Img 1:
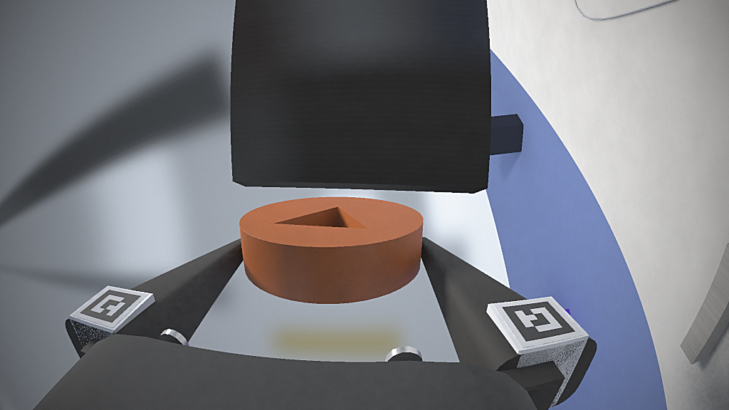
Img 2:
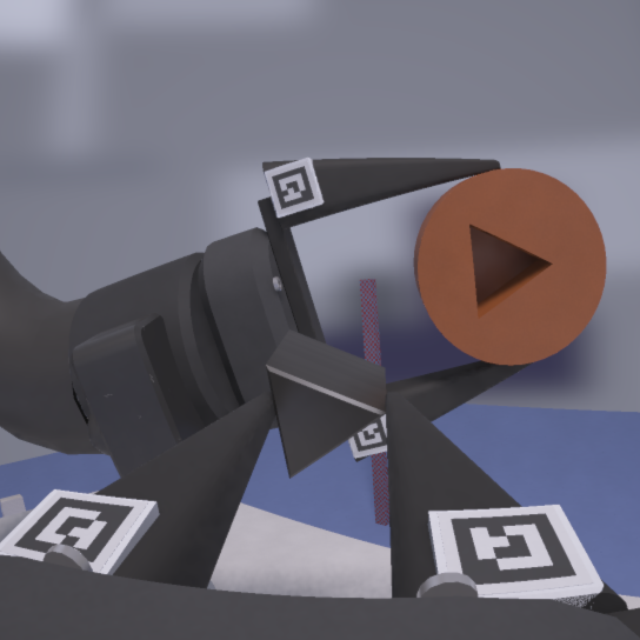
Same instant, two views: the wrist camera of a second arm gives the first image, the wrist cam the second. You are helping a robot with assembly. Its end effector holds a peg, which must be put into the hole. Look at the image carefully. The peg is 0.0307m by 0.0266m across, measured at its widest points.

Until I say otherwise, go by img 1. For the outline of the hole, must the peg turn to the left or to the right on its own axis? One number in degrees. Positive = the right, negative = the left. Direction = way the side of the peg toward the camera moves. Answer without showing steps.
-0.2
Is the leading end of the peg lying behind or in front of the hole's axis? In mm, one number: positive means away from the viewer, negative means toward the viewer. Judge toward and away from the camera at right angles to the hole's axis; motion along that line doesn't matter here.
-64.3
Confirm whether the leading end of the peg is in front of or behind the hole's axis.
in front
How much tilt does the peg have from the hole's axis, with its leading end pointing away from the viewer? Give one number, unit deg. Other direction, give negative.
0.0
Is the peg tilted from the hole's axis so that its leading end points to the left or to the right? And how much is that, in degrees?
0.0 deg
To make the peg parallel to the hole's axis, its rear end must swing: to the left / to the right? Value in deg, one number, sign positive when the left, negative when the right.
0.0
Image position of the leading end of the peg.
(362, 179)
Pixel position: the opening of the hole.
(326, 218)
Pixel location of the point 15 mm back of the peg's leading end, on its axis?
(363, 73)
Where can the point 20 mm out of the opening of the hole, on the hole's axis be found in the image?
(325, 163)
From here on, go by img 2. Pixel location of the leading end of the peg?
(327, 373)
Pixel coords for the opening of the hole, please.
(501, 269)
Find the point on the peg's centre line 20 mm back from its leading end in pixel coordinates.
(320, 397)
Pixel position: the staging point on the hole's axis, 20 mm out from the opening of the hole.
(516, 277)
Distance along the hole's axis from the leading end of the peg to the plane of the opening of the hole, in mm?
23.3 mm
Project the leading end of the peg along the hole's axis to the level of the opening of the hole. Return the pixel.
(333, 352)
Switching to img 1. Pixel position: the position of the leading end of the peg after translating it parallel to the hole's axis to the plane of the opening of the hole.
(361, 320)
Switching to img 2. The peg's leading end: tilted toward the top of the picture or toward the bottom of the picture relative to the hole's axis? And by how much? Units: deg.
0.0 deg
